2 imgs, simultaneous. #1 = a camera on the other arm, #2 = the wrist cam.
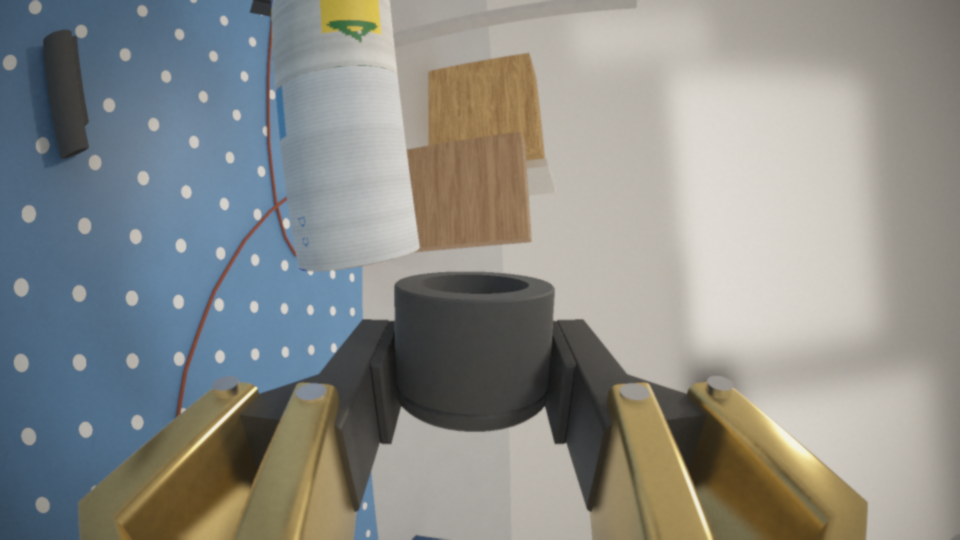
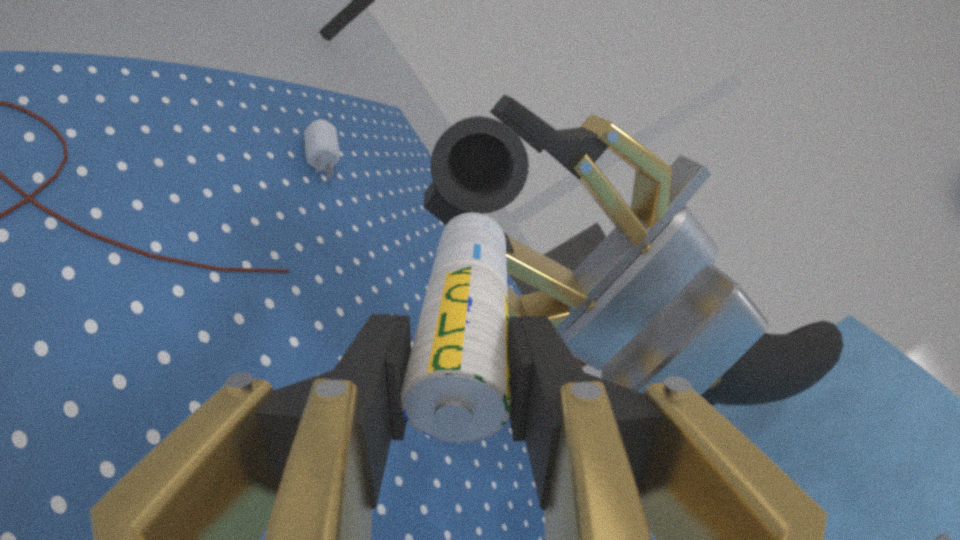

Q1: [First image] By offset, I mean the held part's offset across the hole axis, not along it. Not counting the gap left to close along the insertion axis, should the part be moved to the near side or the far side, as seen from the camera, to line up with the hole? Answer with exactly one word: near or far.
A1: far

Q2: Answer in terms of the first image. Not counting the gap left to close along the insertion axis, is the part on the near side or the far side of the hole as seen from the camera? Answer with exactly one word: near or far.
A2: near

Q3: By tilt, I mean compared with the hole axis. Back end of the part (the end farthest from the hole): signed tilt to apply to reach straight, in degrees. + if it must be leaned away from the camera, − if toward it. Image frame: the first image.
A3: 2°

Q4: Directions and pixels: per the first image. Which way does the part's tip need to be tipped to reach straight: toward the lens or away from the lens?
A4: Toward the lens, by 2°.

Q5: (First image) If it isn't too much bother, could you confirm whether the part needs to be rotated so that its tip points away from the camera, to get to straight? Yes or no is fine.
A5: No

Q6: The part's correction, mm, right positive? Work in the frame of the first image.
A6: 21.3 mm

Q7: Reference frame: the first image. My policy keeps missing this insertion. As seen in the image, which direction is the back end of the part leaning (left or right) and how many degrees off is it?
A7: Left, 9 degrees
